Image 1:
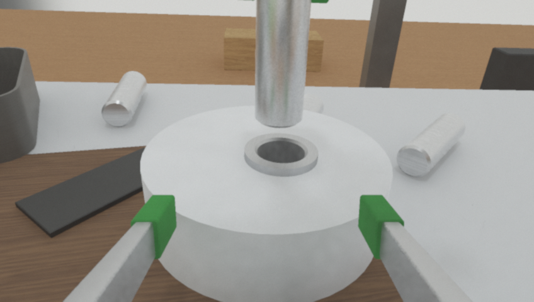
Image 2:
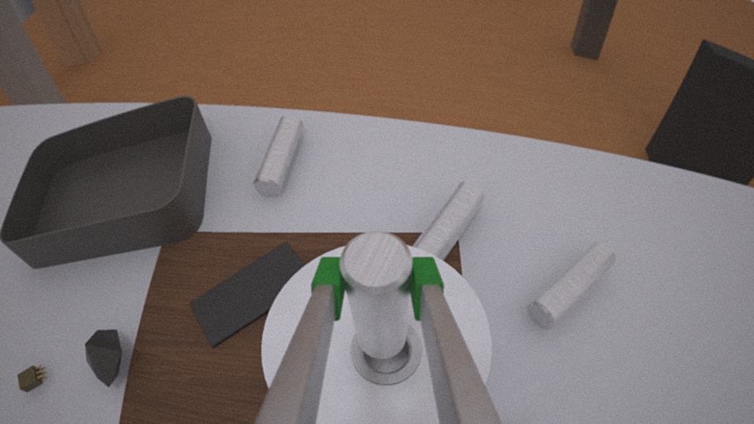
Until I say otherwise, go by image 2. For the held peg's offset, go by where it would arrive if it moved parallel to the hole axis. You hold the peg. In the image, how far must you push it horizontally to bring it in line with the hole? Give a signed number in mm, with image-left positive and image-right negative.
-2.0 mm
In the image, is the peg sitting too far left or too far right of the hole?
Left
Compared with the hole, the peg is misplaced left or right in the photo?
Left
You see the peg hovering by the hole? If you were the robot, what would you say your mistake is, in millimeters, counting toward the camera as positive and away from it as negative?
-2.4 mm
